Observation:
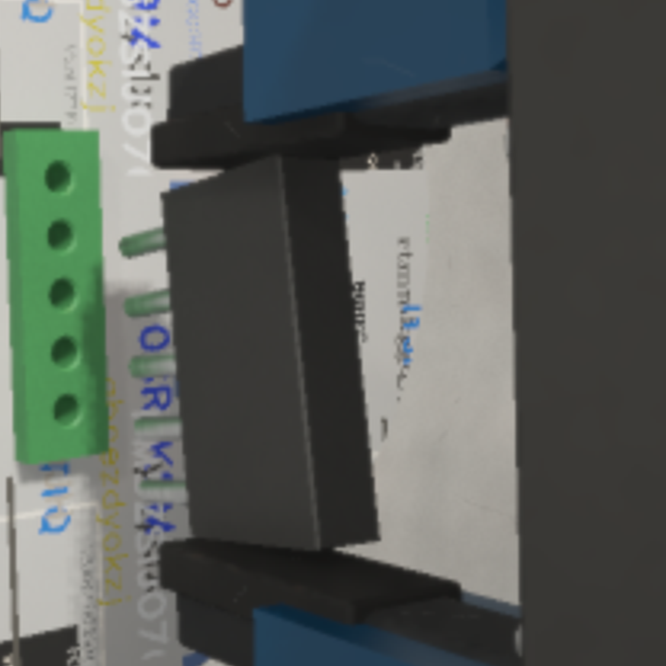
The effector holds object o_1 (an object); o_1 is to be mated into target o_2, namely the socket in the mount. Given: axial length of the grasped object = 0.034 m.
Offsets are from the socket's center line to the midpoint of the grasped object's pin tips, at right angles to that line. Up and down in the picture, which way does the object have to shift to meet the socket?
Up
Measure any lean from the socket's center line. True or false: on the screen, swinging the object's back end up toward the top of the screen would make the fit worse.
True
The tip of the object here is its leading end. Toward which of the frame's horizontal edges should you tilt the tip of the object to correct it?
Toward the top edge
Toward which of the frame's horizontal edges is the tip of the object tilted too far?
Toward the bottom edge
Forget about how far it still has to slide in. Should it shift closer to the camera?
Yes
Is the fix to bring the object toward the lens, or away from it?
Toward the lens, 6.8 mm.
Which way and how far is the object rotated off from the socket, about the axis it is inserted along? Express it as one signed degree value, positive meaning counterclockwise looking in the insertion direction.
-3°
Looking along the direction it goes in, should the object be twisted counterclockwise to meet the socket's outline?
Yes.
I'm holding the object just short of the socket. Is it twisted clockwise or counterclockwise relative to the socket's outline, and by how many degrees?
Clockwise, 3 degrees.
